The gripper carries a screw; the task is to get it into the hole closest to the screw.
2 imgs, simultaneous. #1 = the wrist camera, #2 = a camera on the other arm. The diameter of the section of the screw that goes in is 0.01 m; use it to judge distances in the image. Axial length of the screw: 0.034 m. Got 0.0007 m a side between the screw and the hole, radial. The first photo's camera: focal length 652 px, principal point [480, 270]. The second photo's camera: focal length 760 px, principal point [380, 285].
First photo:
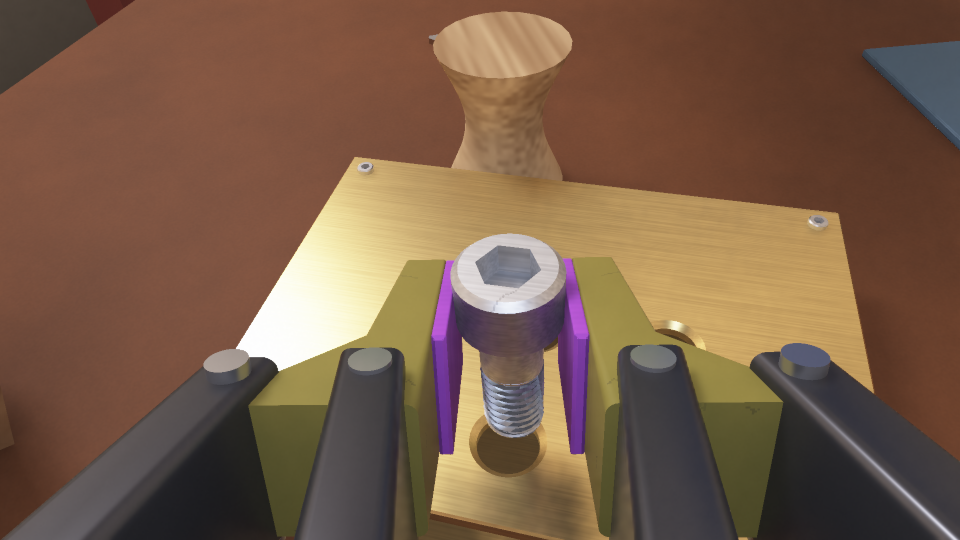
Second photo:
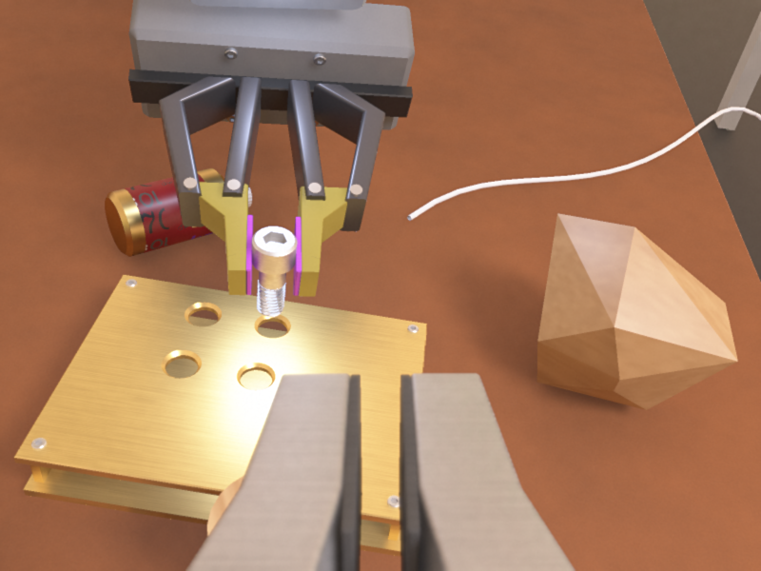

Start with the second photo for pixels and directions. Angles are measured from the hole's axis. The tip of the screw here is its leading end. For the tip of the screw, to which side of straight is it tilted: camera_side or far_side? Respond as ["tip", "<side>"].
["tip", "far_side"]
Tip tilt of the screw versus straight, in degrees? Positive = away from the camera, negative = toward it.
+3°
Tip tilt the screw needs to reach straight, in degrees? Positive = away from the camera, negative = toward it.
-3°
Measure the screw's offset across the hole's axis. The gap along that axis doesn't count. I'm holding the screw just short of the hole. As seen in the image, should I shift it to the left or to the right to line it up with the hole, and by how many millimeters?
To the right, 1 mm
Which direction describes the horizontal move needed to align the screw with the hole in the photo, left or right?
Right
